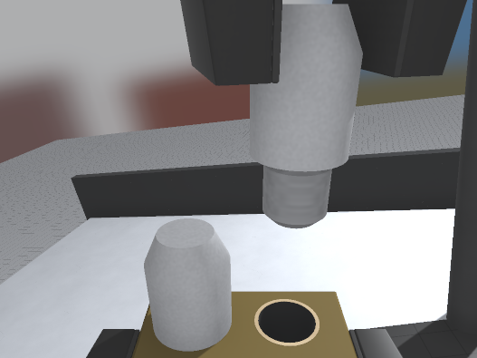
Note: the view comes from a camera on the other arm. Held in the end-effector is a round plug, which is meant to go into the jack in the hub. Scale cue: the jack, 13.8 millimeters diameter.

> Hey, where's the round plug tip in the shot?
[293, 217]

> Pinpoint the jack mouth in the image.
[286, 320]

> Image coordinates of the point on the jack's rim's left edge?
[258, 317]

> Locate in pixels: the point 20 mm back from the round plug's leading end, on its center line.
[300, 121]

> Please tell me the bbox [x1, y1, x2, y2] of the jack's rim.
[258, 301, 315, 342]

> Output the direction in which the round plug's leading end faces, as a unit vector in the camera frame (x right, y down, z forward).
[0.00, 0.88, 0.48]

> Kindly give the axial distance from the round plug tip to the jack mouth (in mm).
27.7 mm

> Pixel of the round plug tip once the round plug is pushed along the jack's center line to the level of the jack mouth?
[286, 316]

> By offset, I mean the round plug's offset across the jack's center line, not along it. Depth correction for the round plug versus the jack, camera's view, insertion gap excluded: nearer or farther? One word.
nearer

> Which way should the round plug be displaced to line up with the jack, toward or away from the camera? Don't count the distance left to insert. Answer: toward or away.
toward

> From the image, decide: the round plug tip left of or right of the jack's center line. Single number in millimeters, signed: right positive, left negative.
-0.1
